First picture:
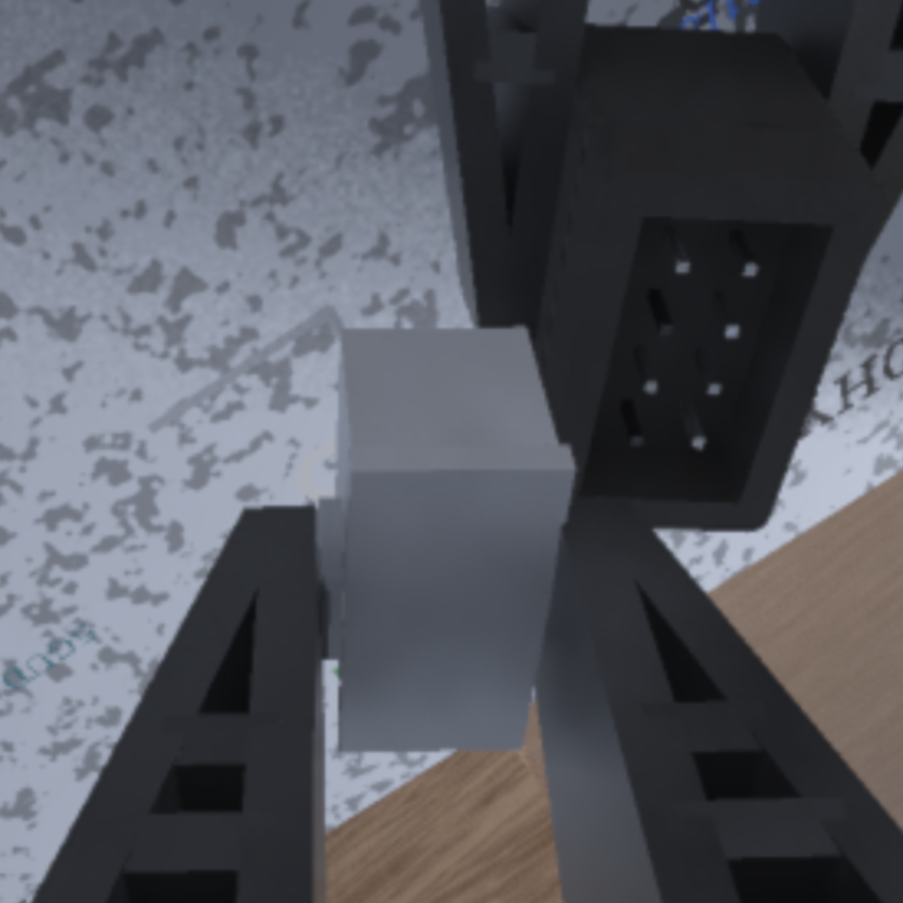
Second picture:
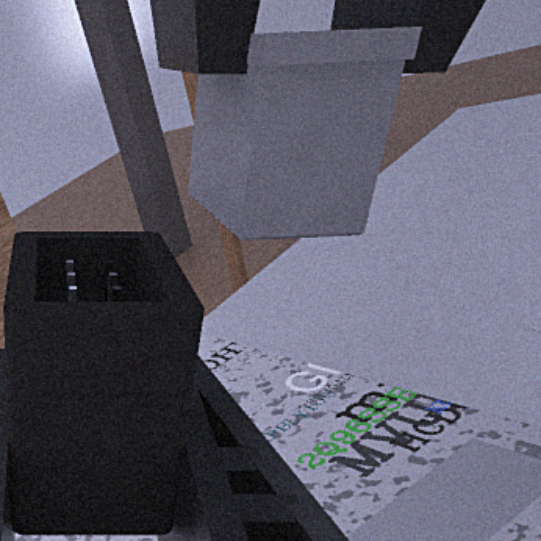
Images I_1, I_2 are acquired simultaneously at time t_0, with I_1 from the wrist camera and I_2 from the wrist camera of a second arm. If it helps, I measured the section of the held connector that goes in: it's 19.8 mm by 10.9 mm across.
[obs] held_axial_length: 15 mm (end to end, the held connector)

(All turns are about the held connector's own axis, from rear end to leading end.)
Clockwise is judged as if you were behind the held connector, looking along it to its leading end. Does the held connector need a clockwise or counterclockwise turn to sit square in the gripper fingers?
counterclockwise

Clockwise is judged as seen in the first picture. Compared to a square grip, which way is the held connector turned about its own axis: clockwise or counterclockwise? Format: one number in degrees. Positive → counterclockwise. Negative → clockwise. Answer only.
-2.8
